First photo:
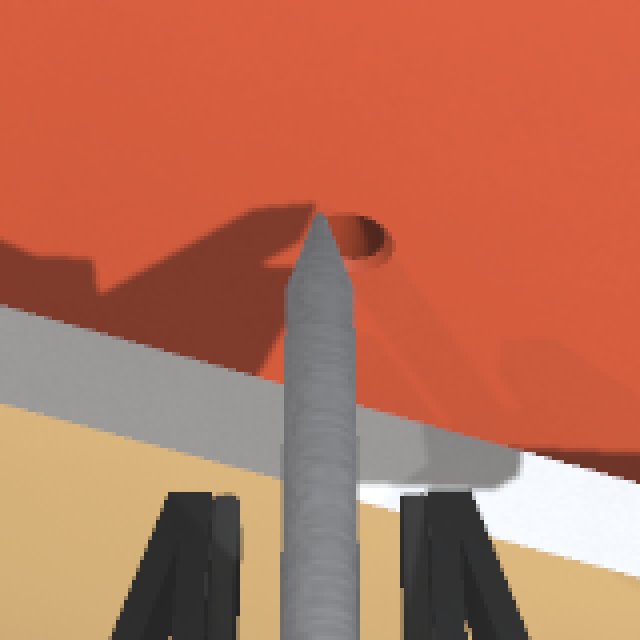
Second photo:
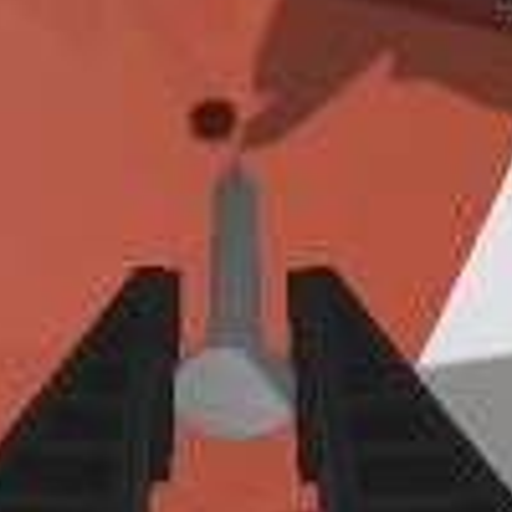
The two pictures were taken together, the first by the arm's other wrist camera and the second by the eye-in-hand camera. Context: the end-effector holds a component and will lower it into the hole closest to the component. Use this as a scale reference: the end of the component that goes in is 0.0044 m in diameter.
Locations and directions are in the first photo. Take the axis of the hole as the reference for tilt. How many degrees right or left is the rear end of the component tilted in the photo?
6° right.
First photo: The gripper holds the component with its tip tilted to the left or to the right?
The tip is tilted to the left.
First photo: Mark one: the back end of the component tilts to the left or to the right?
right
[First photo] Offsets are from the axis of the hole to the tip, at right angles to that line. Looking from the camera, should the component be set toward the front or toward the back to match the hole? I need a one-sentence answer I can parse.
It should be set toward the back.
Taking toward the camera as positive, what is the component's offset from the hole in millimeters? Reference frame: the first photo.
4 mm
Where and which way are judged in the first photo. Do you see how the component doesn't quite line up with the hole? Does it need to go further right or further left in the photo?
It needs to go further right.
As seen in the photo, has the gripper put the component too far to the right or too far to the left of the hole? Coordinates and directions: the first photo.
It has put it too far to the left.
